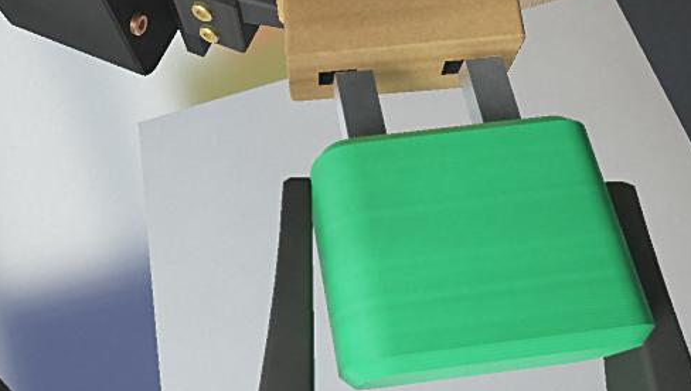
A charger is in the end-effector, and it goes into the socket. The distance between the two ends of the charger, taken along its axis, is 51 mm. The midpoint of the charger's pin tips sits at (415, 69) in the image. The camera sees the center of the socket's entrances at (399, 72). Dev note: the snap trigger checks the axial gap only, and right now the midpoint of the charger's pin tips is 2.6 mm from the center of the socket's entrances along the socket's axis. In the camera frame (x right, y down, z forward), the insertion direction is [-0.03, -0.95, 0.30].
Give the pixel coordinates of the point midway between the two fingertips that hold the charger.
(453, 184)
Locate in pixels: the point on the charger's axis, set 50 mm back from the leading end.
(490, 363)
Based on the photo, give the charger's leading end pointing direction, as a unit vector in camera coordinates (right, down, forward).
[-0.12, -0.93, 0.34]
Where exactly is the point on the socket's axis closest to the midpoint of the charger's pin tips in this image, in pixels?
(400, 84)
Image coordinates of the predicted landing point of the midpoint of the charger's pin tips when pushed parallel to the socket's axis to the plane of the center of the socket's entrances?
(413, 56)
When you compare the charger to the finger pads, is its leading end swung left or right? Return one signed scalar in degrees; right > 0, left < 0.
-8
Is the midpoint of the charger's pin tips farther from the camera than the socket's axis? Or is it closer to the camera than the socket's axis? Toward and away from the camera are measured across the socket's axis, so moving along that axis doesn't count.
Closer
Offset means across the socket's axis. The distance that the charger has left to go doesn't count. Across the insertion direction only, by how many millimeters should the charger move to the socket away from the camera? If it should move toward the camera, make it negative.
+4.3 mm
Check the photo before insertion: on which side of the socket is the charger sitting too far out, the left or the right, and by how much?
The right, 2.7 mm
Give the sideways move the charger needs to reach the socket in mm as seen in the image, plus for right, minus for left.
-2.7 mm
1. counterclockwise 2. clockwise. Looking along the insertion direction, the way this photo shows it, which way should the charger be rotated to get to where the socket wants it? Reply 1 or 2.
1
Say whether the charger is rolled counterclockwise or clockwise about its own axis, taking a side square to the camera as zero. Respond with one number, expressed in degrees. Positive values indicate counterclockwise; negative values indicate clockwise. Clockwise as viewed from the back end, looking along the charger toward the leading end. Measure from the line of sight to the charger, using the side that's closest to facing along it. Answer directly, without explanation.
-21
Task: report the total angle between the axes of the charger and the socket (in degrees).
6°
